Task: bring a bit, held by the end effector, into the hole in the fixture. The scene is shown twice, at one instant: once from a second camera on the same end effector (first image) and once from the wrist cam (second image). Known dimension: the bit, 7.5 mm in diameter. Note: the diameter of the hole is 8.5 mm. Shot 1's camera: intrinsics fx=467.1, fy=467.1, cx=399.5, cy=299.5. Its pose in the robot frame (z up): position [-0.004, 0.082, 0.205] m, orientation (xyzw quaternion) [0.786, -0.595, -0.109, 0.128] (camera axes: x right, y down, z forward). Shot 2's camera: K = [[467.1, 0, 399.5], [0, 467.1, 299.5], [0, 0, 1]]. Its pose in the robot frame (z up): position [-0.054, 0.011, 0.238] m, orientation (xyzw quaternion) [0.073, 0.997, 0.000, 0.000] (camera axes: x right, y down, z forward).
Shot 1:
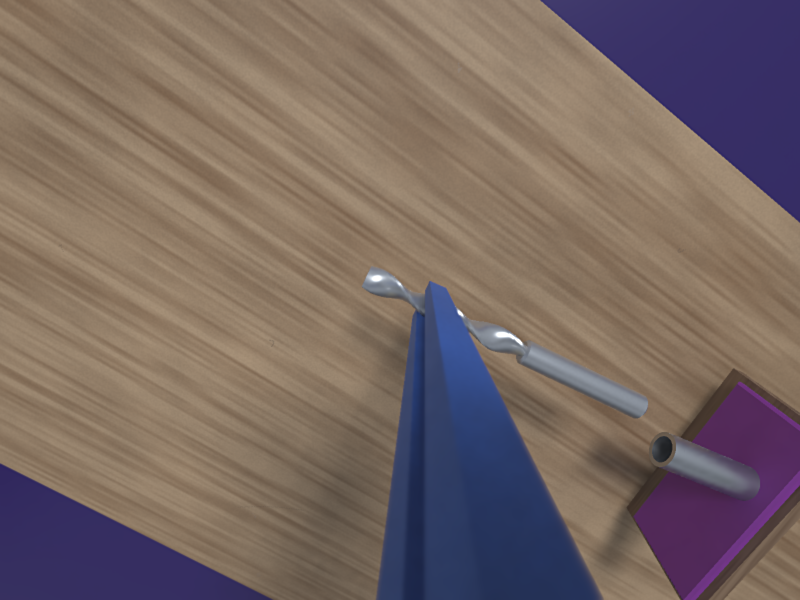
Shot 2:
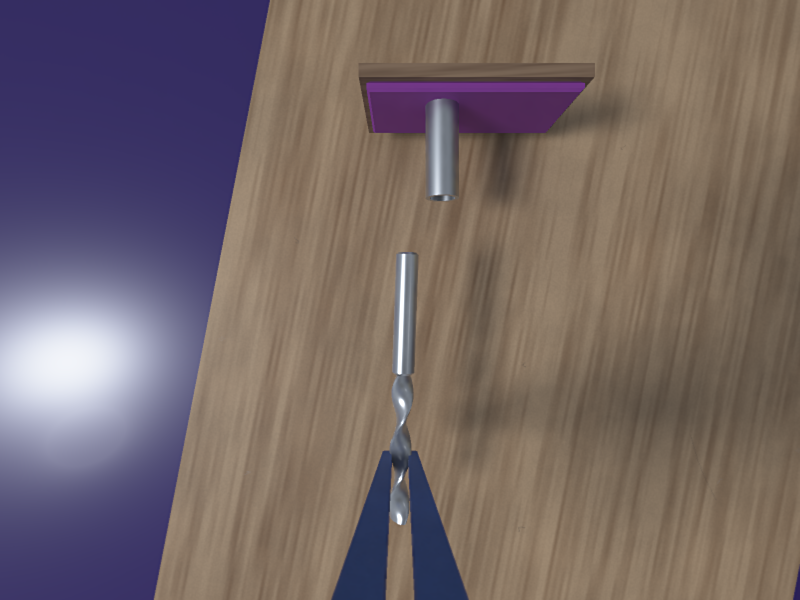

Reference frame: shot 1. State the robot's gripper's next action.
Swing the bit's tail end 3° down in the image, pivoting on its leading end. Move the bit 9.2 mm down in the image and 9.6 mm farther from the camera. Then slide it straight in.
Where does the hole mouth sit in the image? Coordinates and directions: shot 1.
(662, 449)
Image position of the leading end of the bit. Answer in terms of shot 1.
(640, 407)
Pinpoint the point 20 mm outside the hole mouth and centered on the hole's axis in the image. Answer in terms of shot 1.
(608, 426)
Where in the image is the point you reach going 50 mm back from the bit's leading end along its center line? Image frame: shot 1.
(492, 336)
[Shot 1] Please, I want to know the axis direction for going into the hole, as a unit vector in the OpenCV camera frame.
[0.91, 0.39, 0.12]
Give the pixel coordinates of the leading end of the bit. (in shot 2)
(407, 252)
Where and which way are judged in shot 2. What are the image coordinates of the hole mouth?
(442, 198)
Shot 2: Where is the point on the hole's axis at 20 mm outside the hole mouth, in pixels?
(442, 256)
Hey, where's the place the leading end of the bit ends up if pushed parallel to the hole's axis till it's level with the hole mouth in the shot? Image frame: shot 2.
(407, 194)
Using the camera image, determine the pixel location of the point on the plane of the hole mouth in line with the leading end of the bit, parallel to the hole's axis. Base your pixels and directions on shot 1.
(694, 430)
